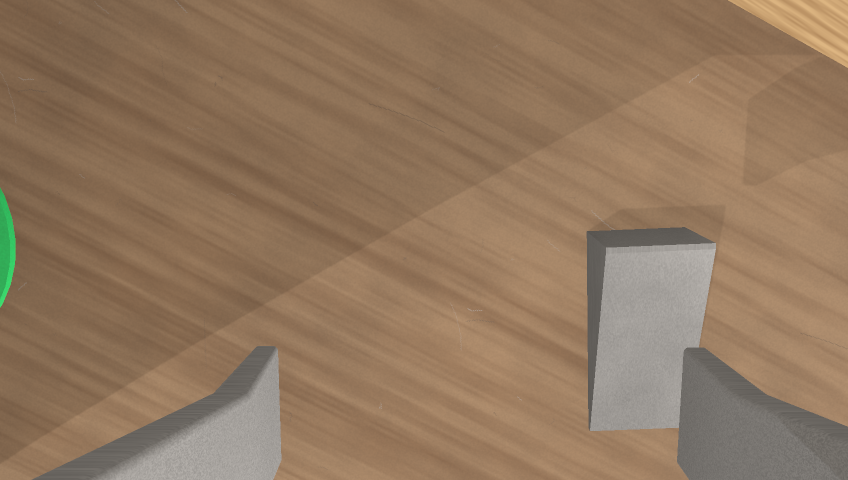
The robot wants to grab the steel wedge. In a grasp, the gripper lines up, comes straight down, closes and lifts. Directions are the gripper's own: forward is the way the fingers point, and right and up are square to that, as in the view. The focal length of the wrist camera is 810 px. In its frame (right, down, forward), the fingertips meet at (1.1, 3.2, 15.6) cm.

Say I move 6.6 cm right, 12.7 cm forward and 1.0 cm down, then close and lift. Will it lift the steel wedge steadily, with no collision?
Yes.

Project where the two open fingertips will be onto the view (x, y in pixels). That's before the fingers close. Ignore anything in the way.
(536, 296) and (757, 297)

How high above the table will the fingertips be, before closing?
1.8 cm

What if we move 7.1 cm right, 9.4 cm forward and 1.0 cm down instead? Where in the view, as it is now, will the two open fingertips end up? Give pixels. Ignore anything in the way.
(564, 321) and (814, 322)

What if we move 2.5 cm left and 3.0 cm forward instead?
(194, 355) and (530, 356)
